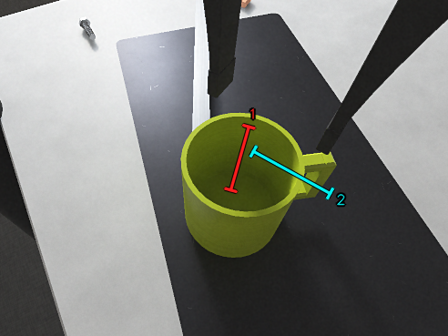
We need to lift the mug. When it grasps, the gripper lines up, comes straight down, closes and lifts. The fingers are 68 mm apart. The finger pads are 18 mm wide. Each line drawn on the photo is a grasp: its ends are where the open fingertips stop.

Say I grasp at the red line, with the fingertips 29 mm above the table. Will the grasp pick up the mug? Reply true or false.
true
